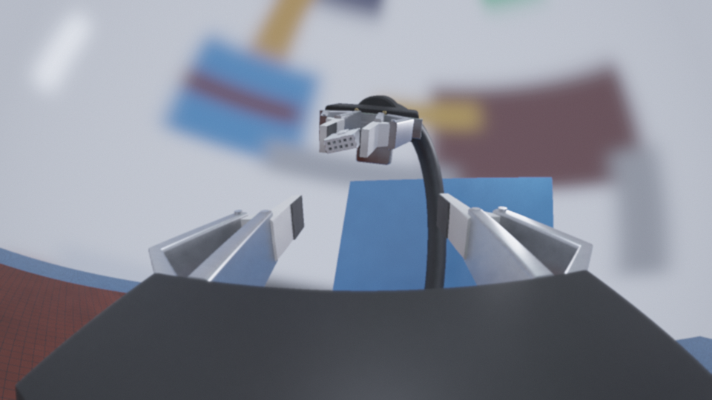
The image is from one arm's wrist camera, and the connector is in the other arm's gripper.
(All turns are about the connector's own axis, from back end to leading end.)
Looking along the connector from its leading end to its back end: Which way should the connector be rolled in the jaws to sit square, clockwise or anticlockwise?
Clockwise
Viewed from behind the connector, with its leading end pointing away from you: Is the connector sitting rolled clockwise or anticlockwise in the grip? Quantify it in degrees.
16.7 deg clockwise
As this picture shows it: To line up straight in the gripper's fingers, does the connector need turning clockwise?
Yes
